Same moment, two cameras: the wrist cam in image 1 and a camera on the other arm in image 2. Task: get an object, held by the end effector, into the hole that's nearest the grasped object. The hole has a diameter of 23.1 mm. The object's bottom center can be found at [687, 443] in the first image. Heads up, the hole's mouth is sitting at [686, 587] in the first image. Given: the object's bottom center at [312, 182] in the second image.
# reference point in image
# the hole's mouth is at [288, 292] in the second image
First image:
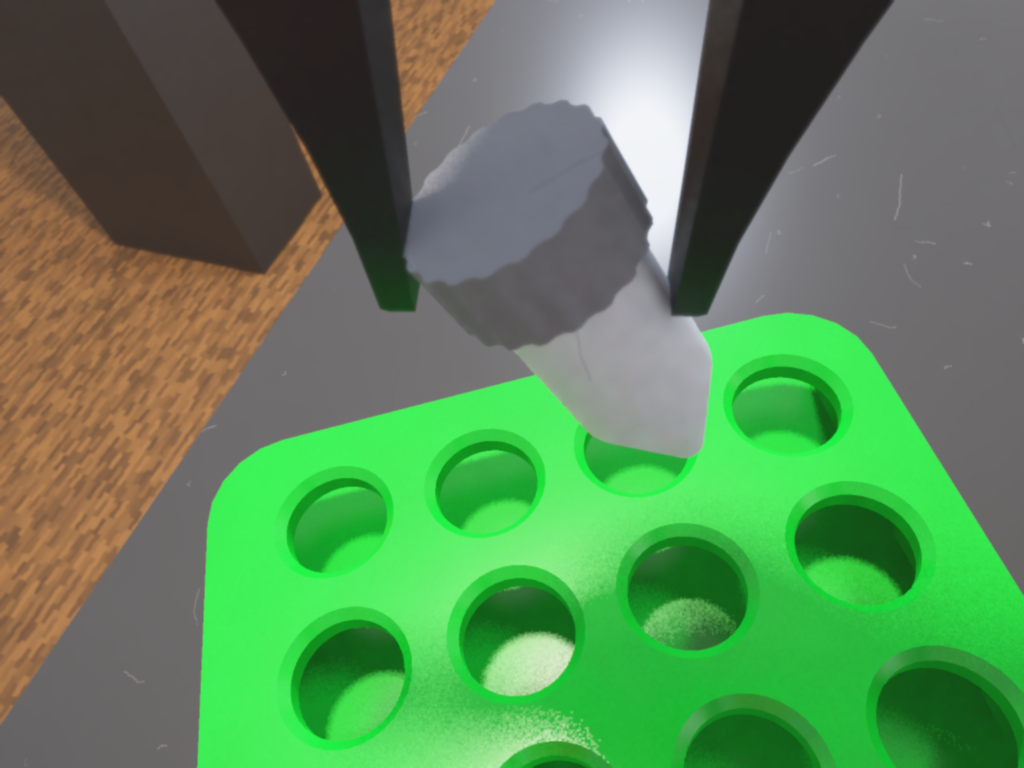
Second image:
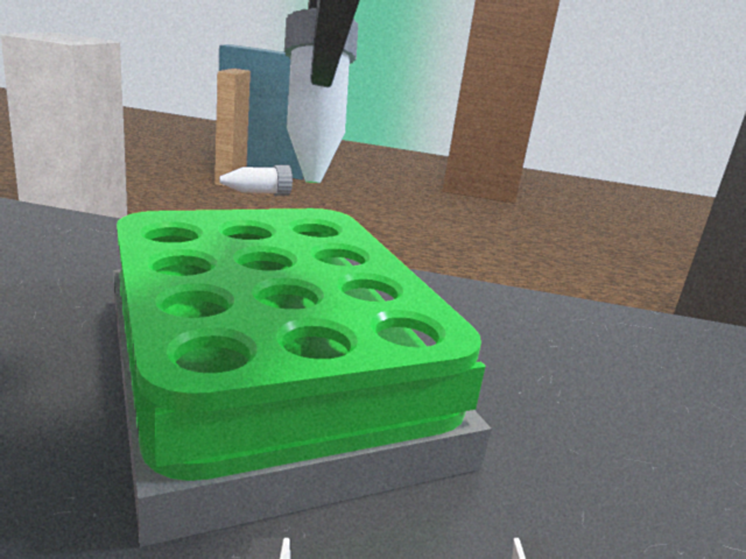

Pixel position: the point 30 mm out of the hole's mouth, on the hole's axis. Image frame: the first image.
[690, 517]
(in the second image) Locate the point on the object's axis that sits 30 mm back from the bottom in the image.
[317, 96]
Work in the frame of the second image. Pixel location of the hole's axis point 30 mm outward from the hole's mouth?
[293, 217]
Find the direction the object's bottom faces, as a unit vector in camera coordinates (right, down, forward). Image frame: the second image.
[-0.06, 1.00, 0.03]
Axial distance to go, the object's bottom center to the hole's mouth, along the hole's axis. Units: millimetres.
43.6 mm
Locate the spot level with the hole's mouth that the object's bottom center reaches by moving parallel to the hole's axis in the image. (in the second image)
[303, 292]
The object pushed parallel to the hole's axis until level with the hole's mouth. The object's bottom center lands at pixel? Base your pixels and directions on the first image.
[682, 559]
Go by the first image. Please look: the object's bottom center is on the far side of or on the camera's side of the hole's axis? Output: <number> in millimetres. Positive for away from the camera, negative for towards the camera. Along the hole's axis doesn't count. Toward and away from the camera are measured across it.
5.7
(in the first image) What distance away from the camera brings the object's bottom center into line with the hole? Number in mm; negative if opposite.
-5.7
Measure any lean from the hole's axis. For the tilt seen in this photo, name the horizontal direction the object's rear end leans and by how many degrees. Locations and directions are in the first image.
Left, 22°
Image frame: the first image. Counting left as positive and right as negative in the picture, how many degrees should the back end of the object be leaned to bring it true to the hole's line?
-22°
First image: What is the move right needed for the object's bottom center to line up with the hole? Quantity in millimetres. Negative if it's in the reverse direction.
1.0
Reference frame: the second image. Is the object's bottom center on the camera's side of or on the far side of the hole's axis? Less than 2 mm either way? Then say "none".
none
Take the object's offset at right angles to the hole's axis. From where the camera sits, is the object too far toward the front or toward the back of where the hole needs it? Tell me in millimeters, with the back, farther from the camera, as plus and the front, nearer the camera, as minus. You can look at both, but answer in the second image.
+0.8 mm
